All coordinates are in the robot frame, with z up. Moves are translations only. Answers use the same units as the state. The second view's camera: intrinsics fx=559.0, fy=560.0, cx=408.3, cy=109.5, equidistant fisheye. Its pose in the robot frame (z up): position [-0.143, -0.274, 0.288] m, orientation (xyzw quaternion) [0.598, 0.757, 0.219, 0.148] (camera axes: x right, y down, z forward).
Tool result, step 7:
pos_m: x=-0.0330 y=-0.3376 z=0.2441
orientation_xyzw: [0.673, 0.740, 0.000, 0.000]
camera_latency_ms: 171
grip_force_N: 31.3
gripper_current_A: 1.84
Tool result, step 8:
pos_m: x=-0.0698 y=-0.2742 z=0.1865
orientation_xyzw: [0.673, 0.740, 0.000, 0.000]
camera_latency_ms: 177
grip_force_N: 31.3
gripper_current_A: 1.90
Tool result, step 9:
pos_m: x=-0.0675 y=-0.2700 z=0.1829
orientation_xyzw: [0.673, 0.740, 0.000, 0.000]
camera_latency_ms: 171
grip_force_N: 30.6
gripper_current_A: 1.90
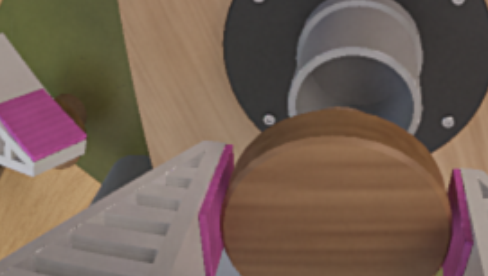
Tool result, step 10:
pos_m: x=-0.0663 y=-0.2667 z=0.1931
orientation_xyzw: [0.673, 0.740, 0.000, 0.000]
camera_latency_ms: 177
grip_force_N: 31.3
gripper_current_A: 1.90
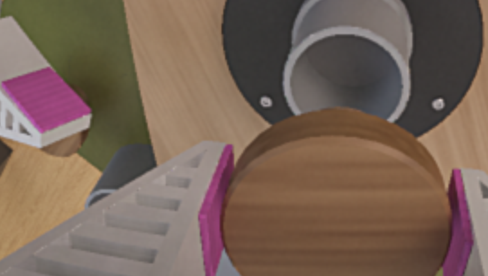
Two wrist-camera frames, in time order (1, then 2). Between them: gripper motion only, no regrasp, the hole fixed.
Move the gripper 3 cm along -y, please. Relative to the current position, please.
x=0.0000 y=-0.0300 z=0.0000
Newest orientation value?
[0.673, 0.740, 0.000, 0.000]
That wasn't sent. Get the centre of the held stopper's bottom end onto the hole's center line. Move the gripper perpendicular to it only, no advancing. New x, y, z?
x=-0.0663 y=-0.2669 z=0.1931
